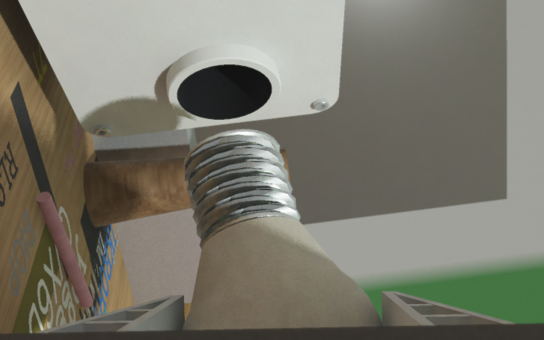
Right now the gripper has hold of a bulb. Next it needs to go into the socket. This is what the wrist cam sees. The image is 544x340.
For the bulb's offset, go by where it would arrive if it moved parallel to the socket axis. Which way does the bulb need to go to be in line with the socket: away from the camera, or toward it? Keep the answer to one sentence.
It needs to go away from the camera.

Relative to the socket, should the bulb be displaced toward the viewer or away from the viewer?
Away from the viewer

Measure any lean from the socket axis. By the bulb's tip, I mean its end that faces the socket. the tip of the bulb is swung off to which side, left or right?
left

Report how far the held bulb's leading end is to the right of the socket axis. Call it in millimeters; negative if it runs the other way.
0

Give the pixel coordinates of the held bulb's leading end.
x=230, y=156

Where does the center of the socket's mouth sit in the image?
x=224, y=93

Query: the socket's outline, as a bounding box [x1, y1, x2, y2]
[176, 64, 271, 119]

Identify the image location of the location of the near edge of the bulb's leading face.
x=227, y=130

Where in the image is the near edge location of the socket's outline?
x=221, y=64

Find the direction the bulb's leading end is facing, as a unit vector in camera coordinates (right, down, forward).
[-0.26, -0.85, 0.45]

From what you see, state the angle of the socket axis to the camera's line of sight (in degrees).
55.3

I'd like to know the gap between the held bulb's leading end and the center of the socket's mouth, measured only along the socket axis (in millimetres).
26

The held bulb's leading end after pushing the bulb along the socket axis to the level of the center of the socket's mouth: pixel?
x=221, y=73

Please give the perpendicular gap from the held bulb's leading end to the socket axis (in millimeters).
10
